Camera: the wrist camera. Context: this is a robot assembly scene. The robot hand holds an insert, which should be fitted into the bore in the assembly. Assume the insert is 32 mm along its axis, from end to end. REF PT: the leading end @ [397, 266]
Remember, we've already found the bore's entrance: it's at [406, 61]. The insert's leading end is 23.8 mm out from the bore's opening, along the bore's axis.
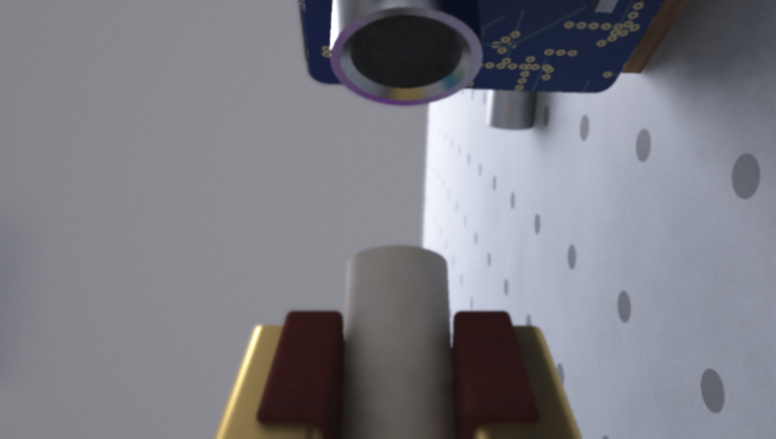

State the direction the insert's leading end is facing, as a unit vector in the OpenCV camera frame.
[-0.01, -0.87, 0.49]
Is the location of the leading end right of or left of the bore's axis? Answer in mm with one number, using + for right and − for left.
-1
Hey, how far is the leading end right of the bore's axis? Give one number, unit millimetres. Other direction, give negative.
-1
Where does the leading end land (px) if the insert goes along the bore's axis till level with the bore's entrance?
[397, 127]
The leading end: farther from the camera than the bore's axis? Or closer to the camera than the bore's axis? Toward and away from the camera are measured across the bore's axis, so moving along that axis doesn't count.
farther
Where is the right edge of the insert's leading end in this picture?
[447, 265]
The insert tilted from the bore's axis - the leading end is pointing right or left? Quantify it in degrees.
0°
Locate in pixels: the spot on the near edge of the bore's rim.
[406, 22]
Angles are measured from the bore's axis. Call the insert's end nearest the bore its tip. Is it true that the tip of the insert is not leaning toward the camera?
Yes
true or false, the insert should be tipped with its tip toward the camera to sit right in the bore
true
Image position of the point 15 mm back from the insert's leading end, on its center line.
[398, 371]
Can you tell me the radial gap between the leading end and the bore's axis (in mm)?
16
